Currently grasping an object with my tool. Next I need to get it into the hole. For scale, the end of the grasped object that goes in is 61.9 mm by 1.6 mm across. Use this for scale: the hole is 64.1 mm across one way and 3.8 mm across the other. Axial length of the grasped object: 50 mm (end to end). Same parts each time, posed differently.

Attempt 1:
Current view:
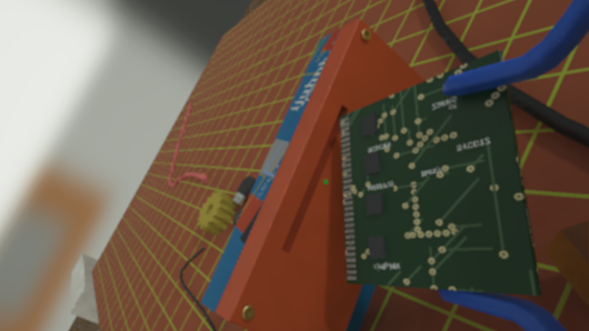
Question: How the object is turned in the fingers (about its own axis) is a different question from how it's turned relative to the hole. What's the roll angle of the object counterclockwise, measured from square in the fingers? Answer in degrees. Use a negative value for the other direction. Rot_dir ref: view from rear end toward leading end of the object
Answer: -9
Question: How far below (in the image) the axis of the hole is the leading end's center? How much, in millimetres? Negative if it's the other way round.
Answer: 7.9
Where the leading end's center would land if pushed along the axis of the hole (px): (324, 196)

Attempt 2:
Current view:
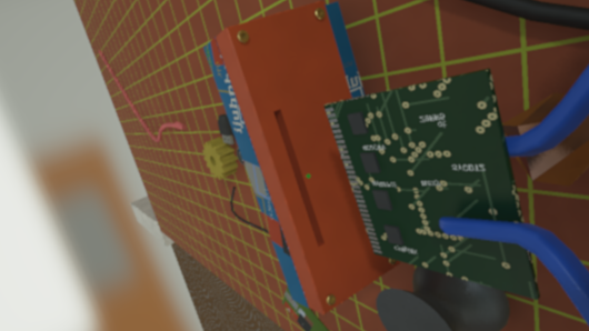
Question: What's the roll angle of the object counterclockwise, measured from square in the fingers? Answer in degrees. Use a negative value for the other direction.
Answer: 28
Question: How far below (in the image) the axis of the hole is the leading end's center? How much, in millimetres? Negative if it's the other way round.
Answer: 1.1
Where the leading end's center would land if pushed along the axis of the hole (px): (304, 182)

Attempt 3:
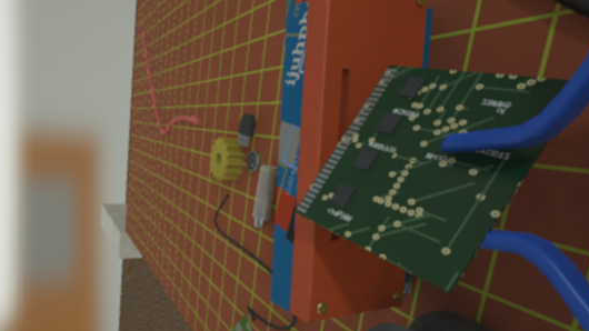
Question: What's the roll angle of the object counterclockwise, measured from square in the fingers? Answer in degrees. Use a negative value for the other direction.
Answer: -26
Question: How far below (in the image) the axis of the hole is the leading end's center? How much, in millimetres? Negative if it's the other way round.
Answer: -6.0
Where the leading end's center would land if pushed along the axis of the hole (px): (332, 140)

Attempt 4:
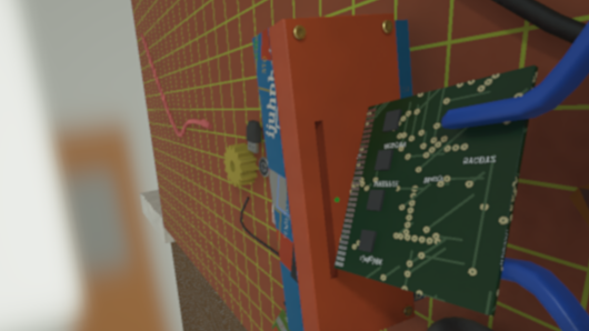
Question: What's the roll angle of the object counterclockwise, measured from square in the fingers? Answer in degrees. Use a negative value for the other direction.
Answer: -14
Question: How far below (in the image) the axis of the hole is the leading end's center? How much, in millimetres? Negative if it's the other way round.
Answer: -7.3
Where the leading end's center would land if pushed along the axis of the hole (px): (335, 184)

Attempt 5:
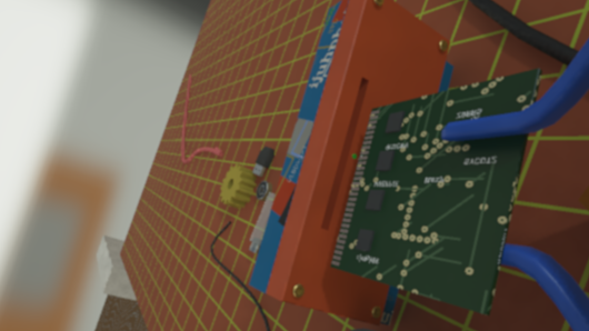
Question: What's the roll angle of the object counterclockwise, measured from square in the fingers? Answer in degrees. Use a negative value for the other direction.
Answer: -17
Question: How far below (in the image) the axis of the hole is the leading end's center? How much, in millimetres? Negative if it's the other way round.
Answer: 13.4
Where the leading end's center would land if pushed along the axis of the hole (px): (335, 186)

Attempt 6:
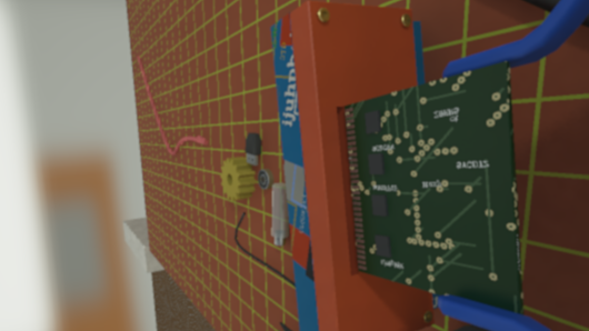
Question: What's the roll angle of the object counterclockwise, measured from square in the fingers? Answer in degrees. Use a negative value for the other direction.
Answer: 8
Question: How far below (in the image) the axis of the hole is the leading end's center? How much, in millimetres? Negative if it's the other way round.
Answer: -1.0
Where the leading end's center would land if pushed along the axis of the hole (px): (348, 189)

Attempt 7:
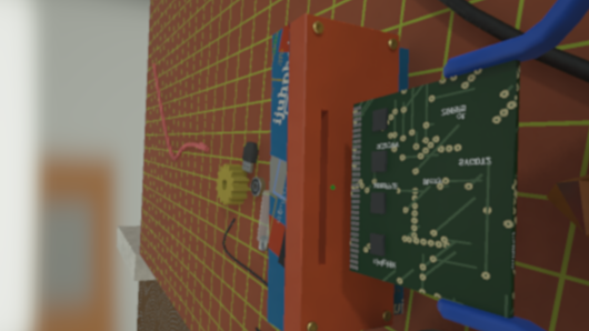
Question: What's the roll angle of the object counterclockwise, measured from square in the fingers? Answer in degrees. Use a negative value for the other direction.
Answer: 0
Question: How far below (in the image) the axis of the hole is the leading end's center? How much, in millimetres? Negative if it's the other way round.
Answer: 0.0
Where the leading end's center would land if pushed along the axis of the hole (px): (323, 187)

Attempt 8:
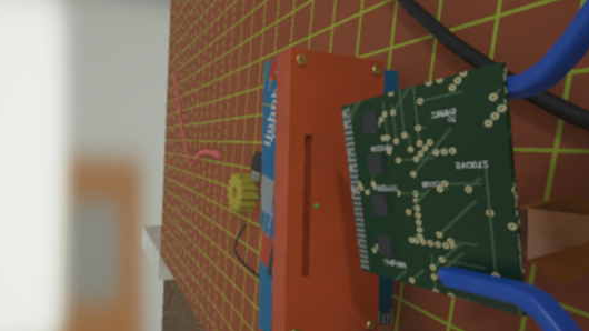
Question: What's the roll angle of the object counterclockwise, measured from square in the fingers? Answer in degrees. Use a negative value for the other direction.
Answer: 11
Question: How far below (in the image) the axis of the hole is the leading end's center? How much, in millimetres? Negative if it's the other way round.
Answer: -7.8
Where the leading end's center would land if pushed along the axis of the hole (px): (307, 188)
